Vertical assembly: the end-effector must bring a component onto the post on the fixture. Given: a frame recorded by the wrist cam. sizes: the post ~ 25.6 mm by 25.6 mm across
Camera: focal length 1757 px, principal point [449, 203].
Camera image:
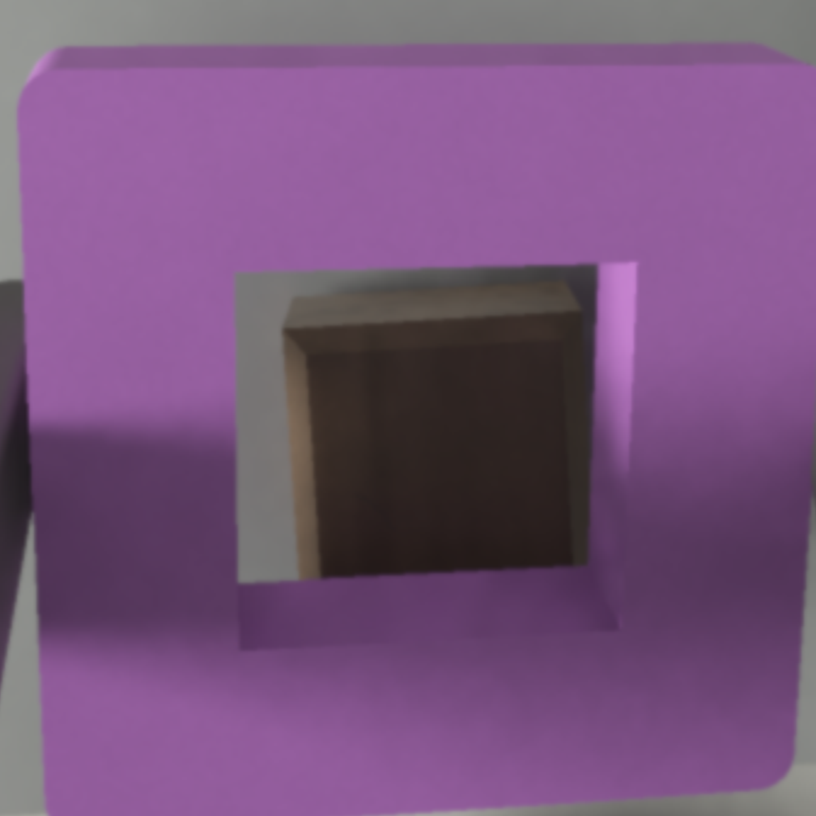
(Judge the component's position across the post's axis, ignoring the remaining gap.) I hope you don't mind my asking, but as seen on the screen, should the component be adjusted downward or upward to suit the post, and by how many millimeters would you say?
Downward, 7.3 mm
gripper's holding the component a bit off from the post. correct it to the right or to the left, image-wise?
to the right
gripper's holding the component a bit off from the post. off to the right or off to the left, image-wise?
to the left
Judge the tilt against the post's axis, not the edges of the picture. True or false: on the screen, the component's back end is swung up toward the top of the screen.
False
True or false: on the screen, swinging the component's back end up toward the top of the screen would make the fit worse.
False
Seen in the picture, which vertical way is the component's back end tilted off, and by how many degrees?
Down, 7°
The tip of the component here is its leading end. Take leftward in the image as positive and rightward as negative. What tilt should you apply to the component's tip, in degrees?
-7°
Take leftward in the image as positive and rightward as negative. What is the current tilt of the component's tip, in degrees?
7°
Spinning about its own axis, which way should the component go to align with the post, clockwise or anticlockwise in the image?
It should go anticlockwise.
